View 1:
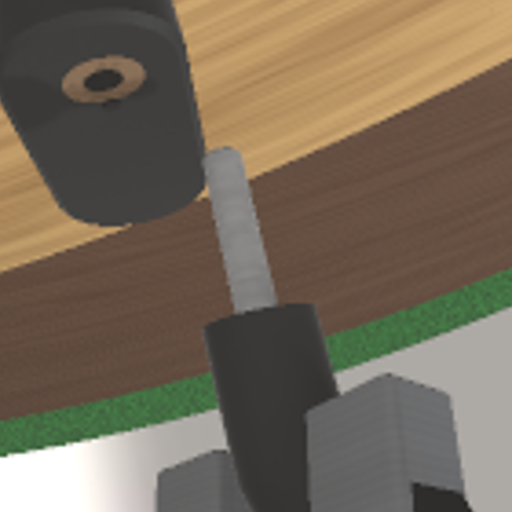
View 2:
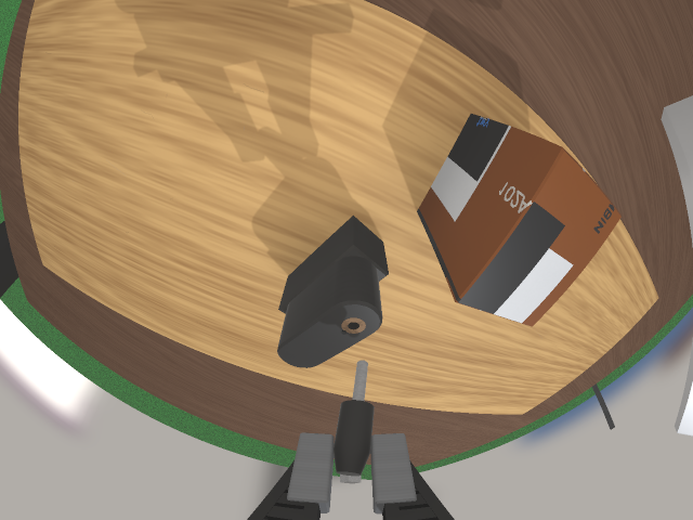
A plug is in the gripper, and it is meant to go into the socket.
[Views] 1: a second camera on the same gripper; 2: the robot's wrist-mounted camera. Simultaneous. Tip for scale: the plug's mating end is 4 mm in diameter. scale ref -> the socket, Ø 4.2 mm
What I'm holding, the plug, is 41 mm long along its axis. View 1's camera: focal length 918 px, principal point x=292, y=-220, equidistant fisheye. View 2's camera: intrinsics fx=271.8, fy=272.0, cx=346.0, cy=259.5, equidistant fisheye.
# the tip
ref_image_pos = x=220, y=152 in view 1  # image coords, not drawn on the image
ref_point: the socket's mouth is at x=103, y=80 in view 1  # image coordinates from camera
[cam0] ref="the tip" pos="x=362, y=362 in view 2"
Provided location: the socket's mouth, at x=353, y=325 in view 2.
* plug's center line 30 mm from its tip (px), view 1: x=288, y=438
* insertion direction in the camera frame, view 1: [-0.31, -0.63, 0.72]
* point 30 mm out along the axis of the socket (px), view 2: x=353, y=403
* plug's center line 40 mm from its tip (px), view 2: x=348, y=471
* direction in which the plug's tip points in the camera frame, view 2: [0.13, -0.58, 0.80]
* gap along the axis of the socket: 9 mm
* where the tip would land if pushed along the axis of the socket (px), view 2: x=362, y=343
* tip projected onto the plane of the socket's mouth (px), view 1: x=199, y=82
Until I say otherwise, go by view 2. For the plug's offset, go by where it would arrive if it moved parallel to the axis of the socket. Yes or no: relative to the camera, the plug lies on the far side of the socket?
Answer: Yes
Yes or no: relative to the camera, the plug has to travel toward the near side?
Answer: Yes
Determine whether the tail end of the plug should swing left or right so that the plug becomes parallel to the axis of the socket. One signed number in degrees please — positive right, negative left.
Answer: 6
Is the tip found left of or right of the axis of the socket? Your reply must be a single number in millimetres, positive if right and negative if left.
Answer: 3
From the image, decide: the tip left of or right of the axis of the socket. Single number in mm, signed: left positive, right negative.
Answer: -3
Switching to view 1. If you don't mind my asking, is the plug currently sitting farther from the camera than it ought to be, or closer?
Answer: farther
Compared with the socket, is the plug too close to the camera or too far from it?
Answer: Too far
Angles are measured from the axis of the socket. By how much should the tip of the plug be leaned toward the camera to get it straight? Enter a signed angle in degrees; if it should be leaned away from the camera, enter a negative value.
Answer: -4°
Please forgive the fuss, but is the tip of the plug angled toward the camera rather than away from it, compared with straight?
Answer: Yes
